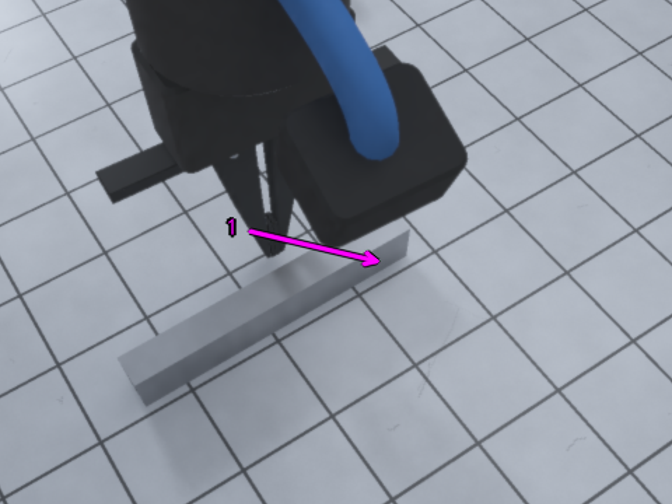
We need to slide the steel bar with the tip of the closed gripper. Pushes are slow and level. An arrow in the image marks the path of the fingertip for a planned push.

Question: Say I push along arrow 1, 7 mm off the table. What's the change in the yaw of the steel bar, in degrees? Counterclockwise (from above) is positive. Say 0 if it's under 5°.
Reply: -12
